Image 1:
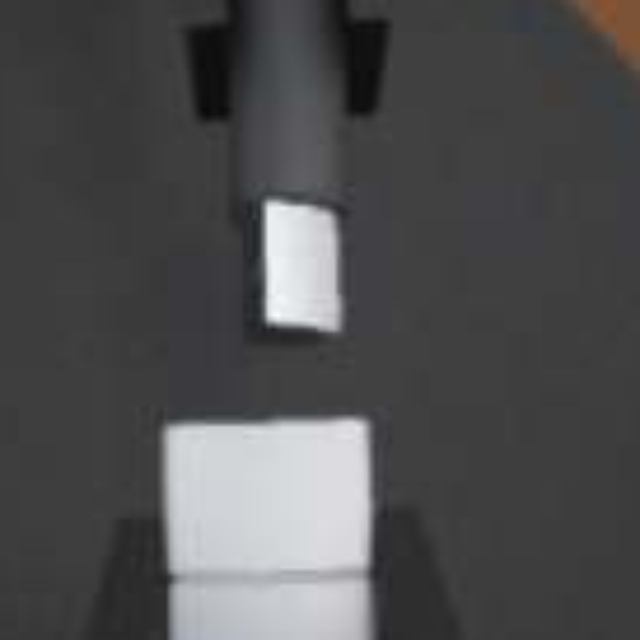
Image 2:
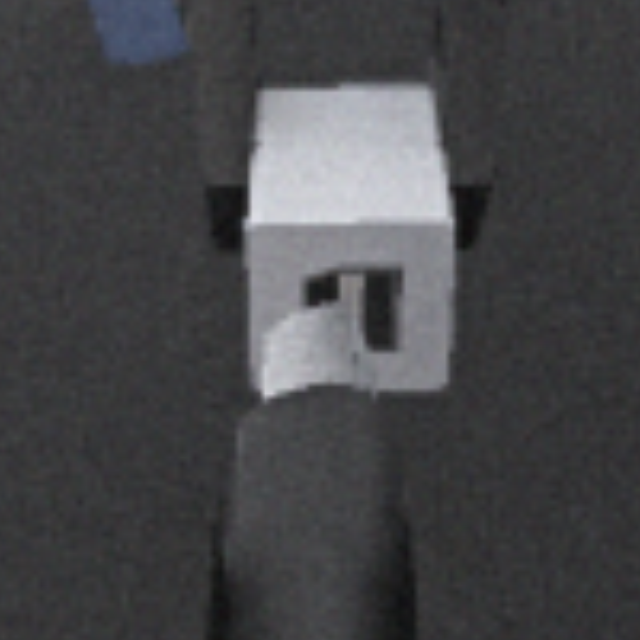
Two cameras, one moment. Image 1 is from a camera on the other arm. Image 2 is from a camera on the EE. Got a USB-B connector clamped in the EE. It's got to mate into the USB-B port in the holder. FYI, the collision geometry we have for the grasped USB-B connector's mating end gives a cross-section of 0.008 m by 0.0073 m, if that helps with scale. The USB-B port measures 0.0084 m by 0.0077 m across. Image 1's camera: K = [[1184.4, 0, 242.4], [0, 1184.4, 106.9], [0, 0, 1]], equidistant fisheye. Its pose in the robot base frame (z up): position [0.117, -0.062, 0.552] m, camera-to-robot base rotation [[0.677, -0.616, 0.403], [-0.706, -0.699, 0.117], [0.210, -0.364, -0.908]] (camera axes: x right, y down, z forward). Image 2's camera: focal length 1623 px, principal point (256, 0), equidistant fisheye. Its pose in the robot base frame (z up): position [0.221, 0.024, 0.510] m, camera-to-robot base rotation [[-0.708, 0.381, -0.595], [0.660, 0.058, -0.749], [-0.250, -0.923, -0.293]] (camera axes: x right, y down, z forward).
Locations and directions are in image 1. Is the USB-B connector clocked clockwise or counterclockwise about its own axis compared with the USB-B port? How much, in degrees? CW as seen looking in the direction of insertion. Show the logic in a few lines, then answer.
Across its tip, its midline runs from (254, 333) to (328, 339)
Matched to the USB-B port, that would run from (253, 337) to (330, 335)
So it's rolled about 18° counterclockwise
Final answer: counterclockwise, 18 deg
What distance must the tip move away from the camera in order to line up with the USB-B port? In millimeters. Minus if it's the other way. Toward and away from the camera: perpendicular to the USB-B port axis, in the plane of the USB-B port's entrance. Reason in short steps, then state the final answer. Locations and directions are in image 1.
Image 1: tip at (291, 336), USB-B port at (266, 446)
Image 2: tip at (320, 346), USB-B port at (350, 310)
Let g be the gap along the axis, d the offset away from image 1's camera, and s the offset to the right in image 1
s ≈ 2.8 mm
In image 1 it looks 10.4 mm out along the axis: 0.98 g - 0.22 d = 10.4
In image 2 it looks 2.9 mm out along the axis: 0.59 g + 0.8 d - 0.04 s = 2.9
Solving: g = 9.8 mm, d = -3.5 mm
Final answer: 3.5
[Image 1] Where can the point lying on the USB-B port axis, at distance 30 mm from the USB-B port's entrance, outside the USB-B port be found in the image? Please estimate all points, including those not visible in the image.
(257, 162)
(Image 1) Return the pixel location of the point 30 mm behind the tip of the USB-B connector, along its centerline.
(285, 58)
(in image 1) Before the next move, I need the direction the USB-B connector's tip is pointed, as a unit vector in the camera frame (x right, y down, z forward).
[0.01, 0.89, -0.45]
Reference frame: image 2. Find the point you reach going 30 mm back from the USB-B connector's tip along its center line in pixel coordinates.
(314, 606)
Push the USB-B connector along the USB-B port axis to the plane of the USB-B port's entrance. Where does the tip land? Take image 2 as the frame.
(319, 277)
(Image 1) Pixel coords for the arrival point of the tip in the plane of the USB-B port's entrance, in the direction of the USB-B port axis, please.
(295, 437)
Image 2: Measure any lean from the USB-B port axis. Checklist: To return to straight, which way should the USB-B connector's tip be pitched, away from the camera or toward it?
The tip should be pitched 2° toward the camera.
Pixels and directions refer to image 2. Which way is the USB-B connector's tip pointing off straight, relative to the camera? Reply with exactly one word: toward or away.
away
